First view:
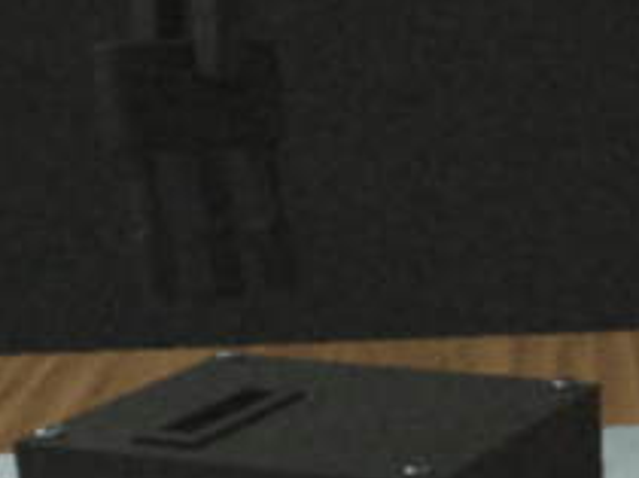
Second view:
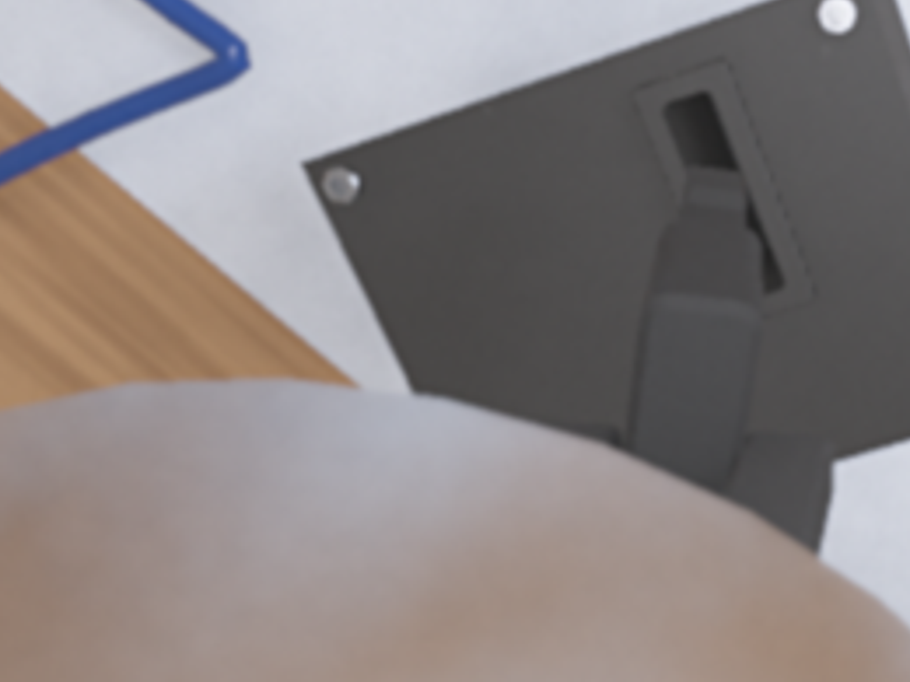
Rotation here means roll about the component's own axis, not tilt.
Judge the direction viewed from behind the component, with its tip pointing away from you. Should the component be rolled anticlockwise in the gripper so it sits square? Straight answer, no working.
yes
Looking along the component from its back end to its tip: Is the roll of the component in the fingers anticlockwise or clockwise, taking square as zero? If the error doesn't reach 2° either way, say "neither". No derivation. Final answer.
clockwise
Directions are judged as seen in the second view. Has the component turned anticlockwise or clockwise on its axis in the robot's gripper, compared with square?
clockwise
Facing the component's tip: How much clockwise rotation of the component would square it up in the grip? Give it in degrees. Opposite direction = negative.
10
